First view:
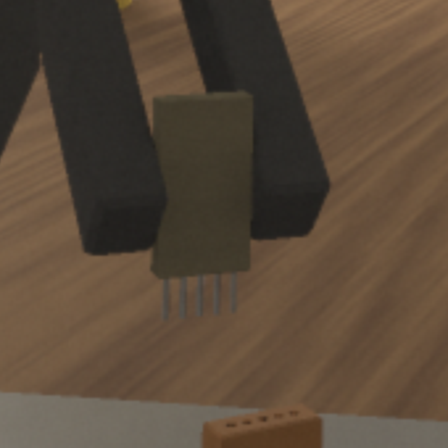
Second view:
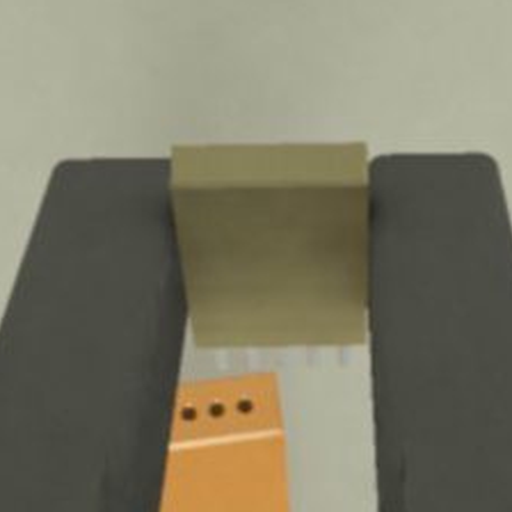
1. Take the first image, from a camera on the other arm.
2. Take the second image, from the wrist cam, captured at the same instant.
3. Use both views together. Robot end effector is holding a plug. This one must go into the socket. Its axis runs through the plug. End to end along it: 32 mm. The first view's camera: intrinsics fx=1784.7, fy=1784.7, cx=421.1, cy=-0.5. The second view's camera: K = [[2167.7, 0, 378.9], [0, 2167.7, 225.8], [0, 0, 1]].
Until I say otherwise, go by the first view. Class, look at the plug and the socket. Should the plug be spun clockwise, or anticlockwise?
anticlockwise
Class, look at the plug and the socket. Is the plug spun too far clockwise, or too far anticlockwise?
clockwise
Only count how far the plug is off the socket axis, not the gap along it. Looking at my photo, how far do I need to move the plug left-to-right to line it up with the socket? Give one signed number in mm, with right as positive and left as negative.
+9.4 mm
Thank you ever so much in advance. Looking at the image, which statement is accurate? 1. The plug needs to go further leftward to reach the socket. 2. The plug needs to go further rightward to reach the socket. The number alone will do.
2
